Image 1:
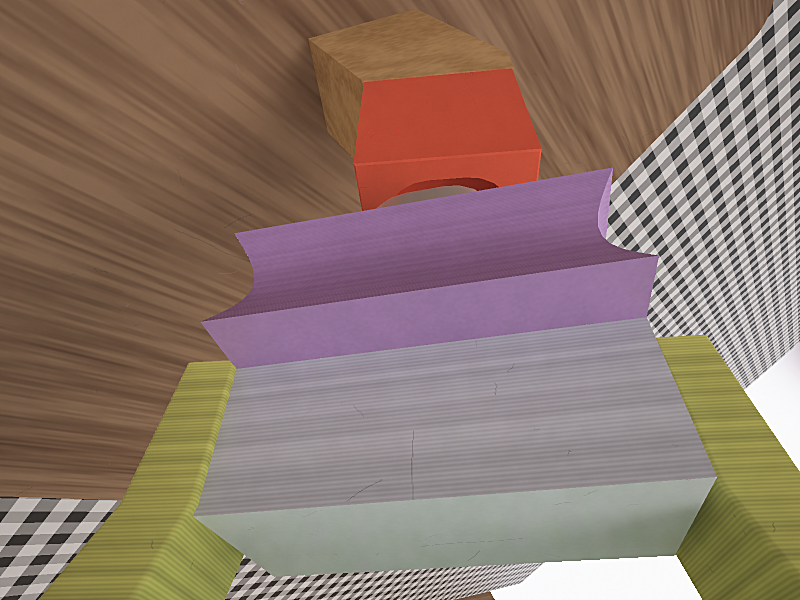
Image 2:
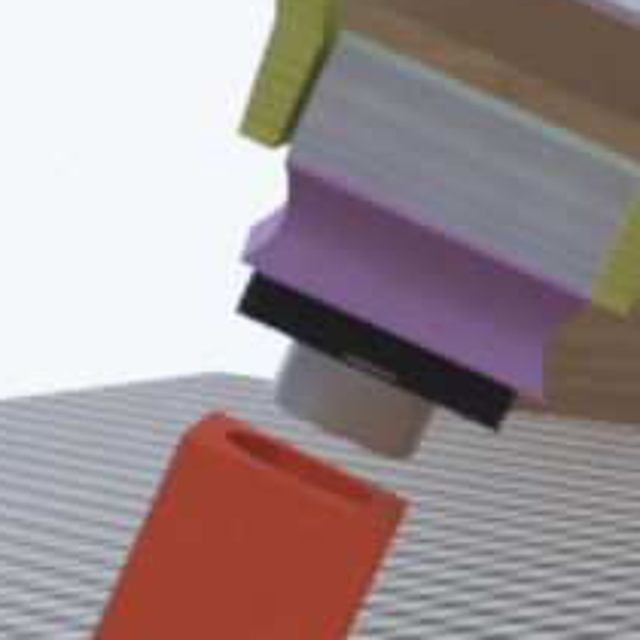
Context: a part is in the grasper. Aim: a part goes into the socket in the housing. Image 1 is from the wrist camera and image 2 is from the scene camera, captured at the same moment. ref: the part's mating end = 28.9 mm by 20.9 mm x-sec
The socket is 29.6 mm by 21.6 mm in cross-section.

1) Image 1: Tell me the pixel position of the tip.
[432, 227]
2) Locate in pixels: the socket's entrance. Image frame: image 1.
[448, 218]
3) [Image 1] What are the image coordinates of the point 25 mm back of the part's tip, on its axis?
[437, 314]
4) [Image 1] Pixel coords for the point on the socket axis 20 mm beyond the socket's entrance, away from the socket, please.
[454, 276]
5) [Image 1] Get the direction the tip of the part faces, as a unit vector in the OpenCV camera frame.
[0.01, -0.72, 0.69]
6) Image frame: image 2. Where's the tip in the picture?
[338, 426]
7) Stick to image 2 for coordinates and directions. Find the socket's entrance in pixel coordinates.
[299, 466]
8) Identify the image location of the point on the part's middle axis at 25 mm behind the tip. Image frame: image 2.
[397, 300]
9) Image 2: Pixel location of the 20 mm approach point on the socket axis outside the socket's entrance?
[344, 367]
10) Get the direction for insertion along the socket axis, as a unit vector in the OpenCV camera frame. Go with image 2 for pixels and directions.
[-0.40, 0.89, 0.24]
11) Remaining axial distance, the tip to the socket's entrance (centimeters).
1.09 cm
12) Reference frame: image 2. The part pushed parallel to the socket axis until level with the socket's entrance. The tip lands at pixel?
[314, 480]
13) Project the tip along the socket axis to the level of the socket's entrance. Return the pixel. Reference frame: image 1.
[430, 198]
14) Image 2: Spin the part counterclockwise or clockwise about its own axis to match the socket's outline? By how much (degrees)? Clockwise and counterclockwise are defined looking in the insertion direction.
7 degrees clockwise
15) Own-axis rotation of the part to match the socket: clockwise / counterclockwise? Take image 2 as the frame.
clockwise
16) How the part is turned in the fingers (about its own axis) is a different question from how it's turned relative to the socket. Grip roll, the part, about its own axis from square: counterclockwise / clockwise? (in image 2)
counterclockwise
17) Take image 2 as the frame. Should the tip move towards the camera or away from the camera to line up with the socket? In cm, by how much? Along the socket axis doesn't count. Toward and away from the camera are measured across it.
0.62 cm away
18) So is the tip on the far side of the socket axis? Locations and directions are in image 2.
no
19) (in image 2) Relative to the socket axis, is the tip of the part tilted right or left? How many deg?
0 degrees
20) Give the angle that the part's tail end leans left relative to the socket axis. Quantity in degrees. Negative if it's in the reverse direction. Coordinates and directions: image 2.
0
